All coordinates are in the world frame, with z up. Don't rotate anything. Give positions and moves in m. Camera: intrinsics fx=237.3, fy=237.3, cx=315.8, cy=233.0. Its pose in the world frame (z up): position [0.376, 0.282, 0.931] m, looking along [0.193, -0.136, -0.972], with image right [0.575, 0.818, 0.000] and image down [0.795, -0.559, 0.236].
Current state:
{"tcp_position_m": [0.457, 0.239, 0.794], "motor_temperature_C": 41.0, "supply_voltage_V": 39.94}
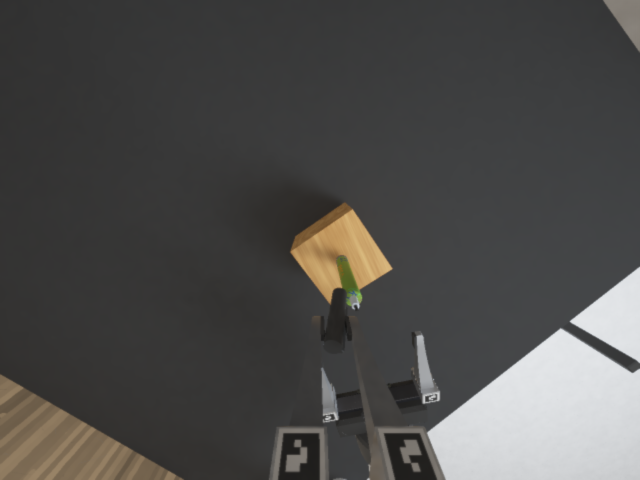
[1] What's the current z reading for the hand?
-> 0.794 m

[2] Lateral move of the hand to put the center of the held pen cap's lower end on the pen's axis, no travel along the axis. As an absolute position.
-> [0.478, 0.241, 0.794]
